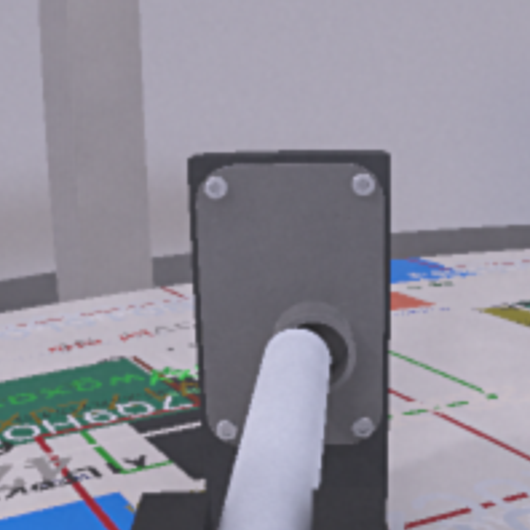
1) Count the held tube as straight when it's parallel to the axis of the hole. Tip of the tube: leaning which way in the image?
Right
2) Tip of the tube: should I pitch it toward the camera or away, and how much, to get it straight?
Away, 5.0°
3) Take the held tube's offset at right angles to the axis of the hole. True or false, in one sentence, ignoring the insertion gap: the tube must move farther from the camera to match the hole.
True, it must move farther from the camera.
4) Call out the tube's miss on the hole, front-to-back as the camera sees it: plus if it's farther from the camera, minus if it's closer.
-1.5 mm
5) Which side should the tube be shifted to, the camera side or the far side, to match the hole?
The far side, 1.5 mm.
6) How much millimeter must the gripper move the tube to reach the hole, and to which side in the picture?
4.1 mm to the right
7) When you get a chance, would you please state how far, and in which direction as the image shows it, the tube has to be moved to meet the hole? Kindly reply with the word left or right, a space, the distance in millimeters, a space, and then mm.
right 4.1 mm
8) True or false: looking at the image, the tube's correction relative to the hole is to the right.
True
